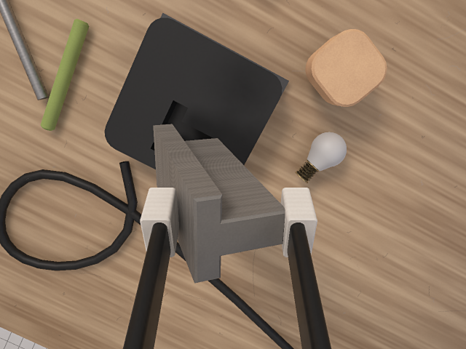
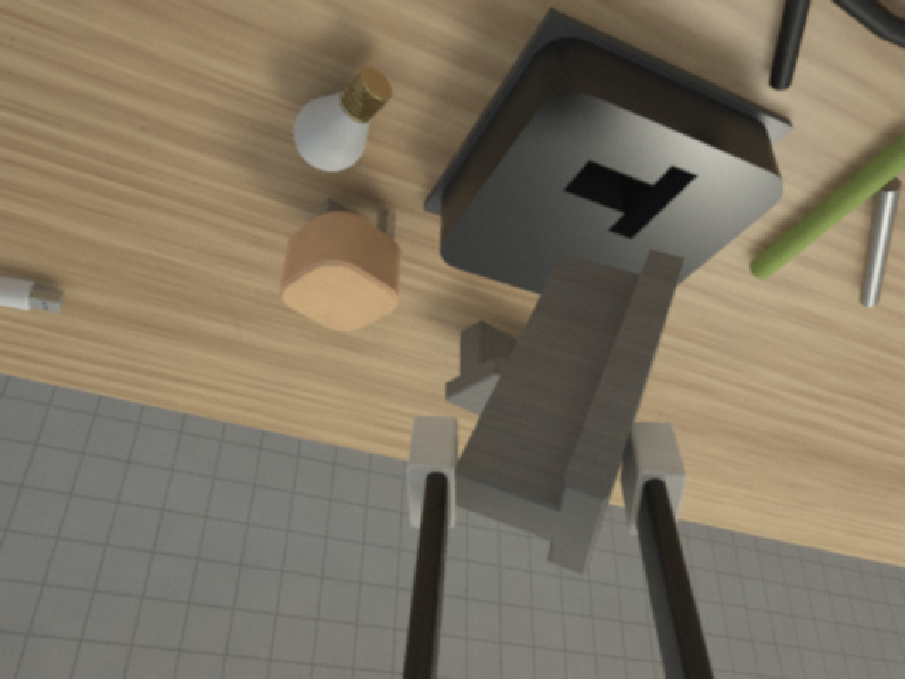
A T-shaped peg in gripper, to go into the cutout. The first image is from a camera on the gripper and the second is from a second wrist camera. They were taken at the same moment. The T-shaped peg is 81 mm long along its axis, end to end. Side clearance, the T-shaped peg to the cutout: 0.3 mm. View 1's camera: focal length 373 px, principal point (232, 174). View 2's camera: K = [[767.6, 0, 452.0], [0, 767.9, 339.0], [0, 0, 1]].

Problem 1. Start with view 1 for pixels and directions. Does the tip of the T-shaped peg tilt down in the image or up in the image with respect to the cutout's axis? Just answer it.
up
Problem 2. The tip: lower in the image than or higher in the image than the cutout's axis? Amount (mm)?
lower, 3 mm
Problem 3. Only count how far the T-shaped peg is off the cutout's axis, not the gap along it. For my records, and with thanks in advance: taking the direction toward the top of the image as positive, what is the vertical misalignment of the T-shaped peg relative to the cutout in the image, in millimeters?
-3 mm
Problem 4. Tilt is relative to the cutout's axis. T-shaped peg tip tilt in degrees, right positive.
-21
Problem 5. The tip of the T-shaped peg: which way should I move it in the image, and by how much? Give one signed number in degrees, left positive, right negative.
-21°
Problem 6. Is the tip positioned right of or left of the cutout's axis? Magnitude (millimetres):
right, 6 mm
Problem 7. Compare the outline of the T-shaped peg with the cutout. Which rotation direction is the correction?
Clockwise
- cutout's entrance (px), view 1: (186, 137)
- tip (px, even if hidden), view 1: (186, 153)
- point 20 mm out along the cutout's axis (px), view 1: (180, 142)
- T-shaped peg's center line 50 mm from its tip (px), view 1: (215, 195)
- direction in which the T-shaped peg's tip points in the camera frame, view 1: [-0.34, -0.40, 0.85]
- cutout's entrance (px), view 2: (620, 192)
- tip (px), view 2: (614, 285)
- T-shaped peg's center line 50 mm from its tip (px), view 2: (563, 413)
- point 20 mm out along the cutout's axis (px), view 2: (627, 241)
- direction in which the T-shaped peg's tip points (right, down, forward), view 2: [0.39, -0.66, 0.64]
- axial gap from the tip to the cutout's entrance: 39 mm
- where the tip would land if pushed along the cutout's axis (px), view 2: (602, 186)
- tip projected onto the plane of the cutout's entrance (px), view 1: (195, 142)
